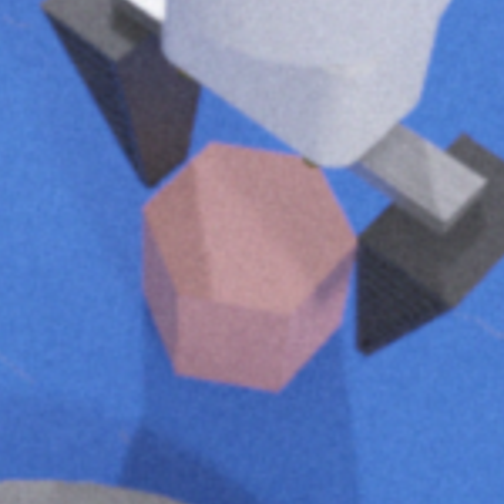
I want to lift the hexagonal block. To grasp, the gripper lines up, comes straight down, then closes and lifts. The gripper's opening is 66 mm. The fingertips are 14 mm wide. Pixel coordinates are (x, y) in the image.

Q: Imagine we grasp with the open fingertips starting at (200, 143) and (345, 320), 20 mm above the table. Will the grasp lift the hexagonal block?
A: Yes.
